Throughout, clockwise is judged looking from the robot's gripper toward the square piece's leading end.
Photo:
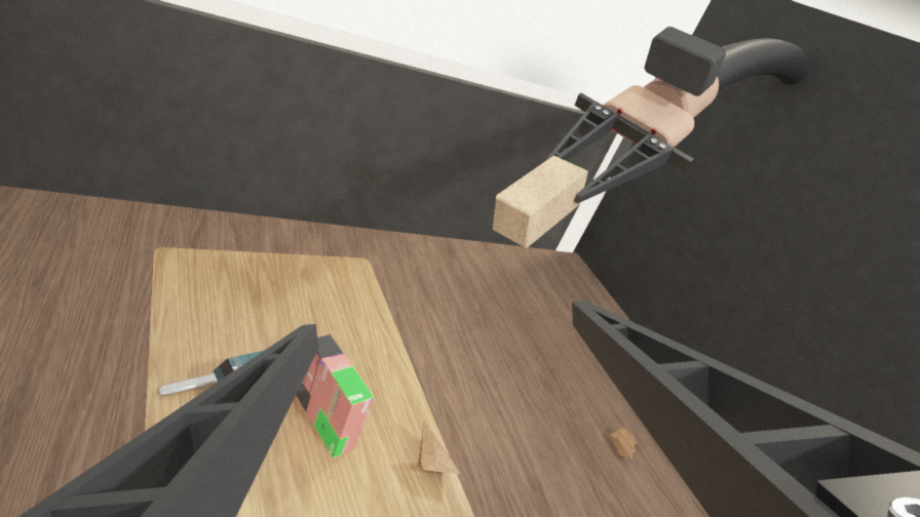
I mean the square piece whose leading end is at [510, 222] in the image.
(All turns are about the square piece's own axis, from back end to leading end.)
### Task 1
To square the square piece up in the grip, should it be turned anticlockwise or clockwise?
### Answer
Anticlockwise
